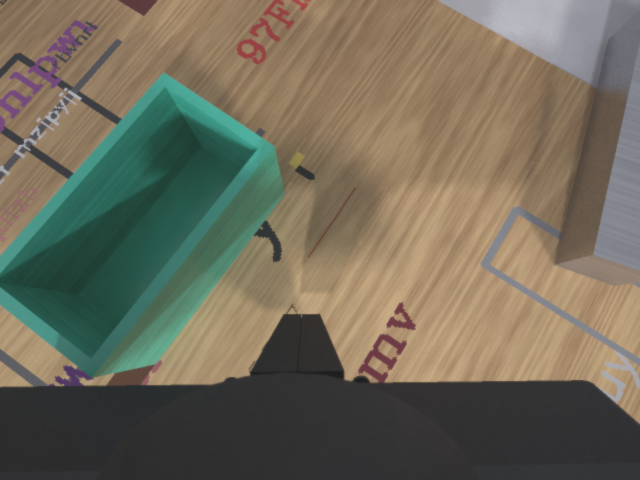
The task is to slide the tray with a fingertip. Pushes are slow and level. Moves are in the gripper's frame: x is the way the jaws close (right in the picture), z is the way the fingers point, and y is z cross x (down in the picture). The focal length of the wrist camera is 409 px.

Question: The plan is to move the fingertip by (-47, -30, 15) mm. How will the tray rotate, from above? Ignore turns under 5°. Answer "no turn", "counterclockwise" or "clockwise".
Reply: no turn
